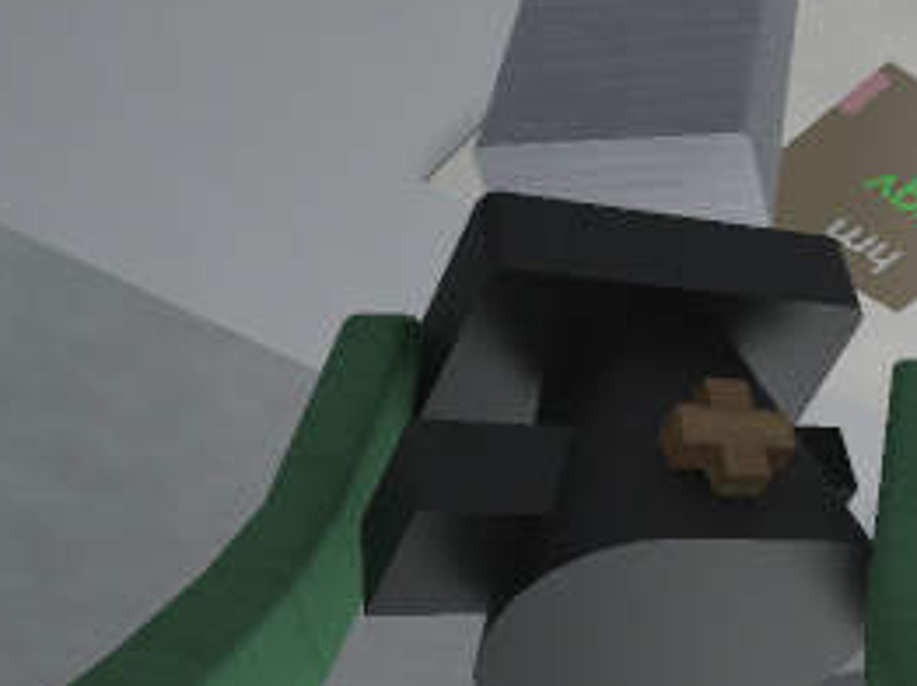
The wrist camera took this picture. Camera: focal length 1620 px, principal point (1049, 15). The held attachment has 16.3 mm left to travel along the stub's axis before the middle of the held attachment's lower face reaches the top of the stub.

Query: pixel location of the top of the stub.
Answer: (626, 195)
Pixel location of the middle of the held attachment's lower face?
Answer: (628, 300)
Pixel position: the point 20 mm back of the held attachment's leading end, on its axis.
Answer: (667, 495)
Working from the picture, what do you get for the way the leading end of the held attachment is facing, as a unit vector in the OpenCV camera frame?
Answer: [-0.33, -0.62, 0.71]
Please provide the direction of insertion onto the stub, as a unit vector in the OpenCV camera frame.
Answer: [-0.04, -0.65, 0.76]
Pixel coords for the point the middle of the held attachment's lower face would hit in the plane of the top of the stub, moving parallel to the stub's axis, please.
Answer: (655, 161)
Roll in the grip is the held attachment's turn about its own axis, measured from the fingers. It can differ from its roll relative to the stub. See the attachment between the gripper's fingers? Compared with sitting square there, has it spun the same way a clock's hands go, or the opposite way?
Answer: It has spun the same way as a clock's hands, by 23.5°.
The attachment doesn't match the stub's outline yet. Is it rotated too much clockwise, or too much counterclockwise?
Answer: It's rotated too much clockwise.
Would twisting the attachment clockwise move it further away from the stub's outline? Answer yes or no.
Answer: Yes
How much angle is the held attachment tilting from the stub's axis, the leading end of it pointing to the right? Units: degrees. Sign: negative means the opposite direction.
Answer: -16.3
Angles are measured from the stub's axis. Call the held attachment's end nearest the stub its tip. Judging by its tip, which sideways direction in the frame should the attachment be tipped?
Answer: Right
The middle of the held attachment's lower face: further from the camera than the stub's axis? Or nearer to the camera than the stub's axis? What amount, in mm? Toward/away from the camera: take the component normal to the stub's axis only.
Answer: 5.2 mm nearer
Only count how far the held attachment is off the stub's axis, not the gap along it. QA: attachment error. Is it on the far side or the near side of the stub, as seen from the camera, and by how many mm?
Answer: Near side, 5.2 mm
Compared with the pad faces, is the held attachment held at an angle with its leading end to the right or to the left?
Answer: left
